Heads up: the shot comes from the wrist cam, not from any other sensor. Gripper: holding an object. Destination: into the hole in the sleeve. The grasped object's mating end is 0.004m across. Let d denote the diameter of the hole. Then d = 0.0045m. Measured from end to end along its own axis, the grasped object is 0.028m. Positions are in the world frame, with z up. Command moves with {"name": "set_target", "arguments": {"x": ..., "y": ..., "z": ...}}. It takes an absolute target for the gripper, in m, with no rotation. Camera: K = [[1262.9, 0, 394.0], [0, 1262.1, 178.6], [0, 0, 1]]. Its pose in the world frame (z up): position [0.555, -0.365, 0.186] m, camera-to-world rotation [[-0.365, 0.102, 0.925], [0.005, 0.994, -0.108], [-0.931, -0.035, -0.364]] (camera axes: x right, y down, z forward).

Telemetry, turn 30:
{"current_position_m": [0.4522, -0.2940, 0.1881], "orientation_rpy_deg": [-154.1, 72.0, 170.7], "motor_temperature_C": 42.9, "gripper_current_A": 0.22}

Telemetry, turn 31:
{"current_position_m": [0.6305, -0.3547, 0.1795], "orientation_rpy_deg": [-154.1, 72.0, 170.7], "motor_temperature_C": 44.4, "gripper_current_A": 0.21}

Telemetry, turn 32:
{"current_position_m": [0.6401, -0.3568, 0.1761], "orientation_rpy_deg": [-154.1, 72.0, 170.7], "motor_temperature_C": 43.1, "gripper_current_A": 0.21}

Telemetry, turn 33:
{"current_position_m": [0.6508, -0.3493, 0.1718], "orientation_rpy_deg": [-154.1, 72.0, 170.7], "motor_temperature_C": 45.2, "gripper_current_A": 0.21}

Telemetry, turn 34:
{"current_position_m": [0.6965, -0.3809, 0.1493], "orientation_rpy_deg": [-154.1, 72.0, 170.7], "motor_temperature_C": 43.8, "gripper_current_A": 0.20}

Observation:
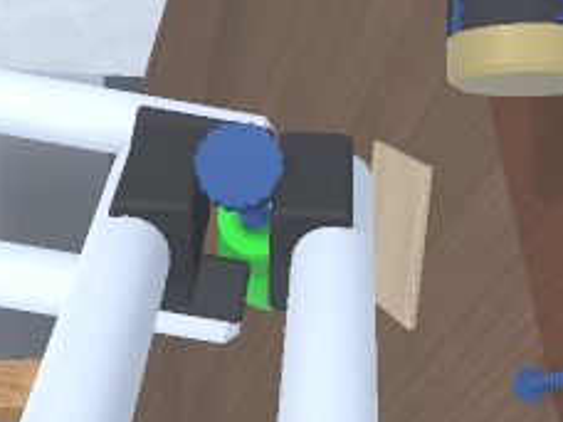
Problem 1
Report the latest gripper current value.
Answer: 0.20 A

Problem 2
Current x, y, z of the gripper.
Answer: [0.6965, -0.3809, 0.1493]

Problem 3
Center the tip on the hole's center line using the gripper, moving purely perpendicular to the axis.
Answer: {"name": "set_target", "arguments": {"x": 0.6965, "y": -0.3811, "z": 0.1493}}

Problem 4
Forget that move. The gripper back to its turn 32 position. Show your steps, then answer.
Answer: Now at [0.6965, -0.3809, 0.1493]
Move by [-0.0564, 0.0241, 0.0268]
x: 0.6965 - 0.0564 = 0.6401
y: -0.3809 + 0.0241 = -0.3568
z: 0.1493 + 0.0268 = 0.1761
Answer: {"name": "set_target", "arguments": {"x": 0.6401, "y": -0.3568, "z": 0.1761}}
